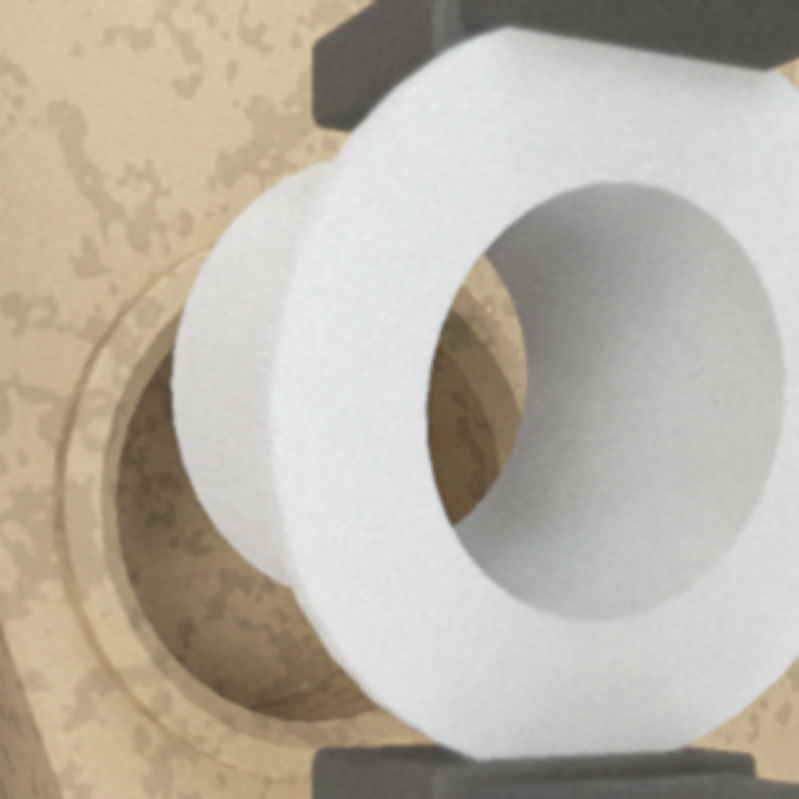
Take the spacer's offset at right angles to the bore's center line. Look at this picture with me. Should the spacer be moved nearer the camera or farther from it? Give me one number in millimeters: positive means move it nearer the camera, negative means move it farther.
+2.5 mm
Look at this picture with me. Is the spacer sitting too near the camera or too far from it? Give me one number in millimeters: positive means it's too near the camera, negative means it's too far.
-2.5 mm
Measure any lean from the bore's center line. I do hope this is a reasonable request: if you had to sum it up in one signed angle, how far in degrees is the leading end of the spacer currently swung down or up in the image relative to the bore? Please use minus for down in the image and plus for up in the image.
+7°
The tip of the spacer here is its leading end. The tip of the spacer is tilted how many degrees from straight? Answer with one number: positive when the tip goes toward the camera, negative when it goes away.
-2°
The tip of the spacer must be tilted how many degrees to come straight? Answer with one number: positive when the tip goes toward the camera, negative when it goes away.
+2°
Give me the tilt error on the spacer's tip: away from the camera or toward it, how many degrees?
Away from the camera, 2°
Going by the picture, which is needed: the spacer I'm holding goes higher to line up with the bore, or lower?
lower
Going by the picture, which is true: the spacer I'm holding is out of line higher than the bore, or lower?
higher
